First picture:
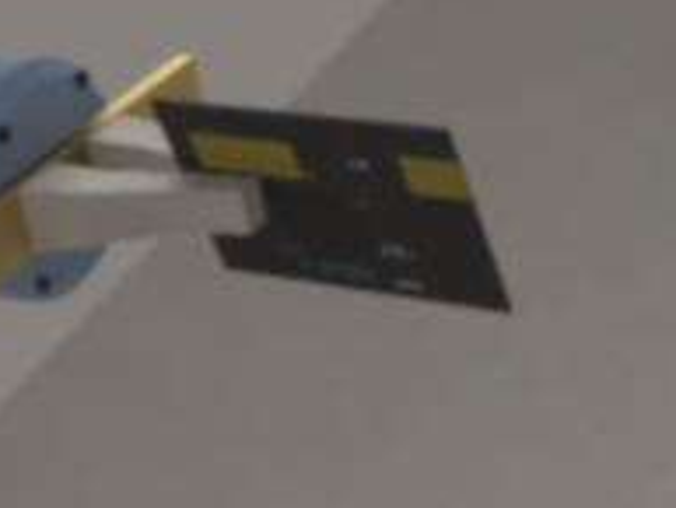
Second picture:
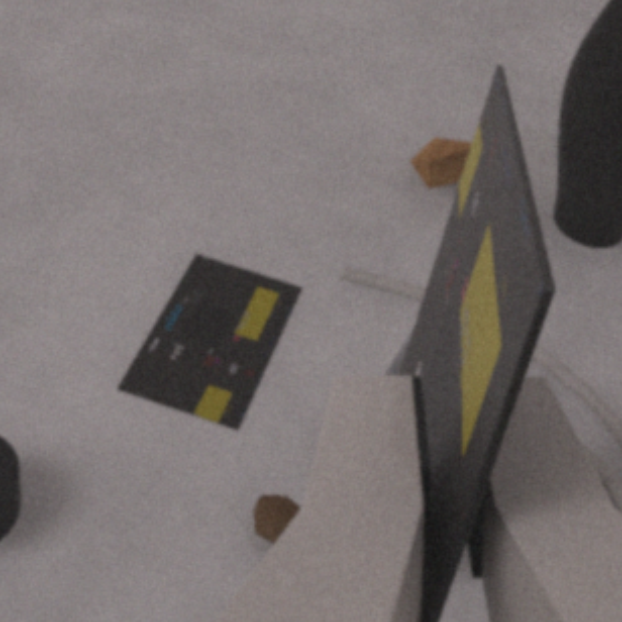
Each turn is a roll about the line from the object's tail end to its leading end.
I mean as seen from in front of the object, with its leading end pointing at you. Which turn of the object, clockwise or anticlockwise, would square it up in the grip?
Clockwise
